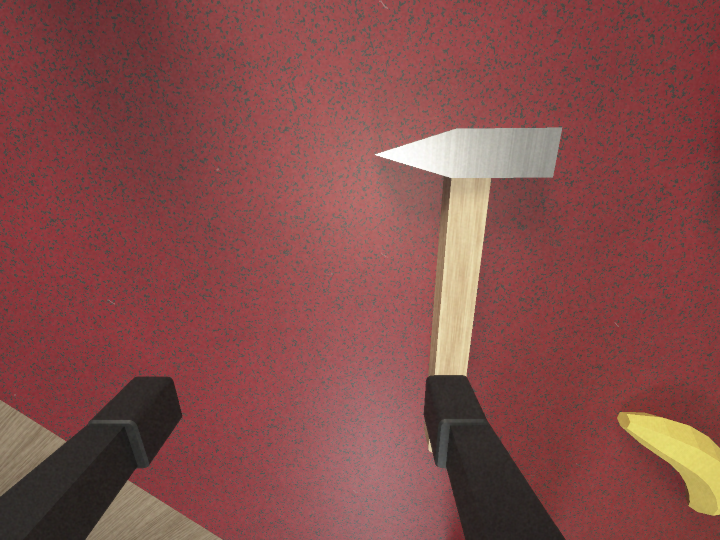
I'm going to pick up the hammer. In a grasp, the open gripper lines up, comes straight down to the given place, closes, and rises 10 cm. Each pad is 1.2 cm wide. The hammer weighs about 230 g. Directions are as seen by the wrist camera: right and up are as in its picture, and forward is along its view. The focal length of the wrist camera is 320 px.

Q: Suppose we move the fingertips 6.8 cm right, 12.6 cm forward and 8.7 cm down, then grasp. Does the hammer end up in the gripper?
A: No.

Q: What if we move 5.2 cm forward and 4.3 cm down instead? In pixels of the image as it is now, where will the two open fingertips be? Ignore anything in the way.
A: (246, 448) and (400, 448)

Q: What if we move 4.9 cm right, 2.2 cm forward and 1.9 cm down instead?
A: (357, 427) and (555, 426)

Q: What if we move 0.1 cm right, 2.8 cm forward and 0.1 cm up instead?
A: (225, 363) and (410, 362)

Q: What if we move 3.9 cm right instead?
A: (320, 397) and (566, 396)
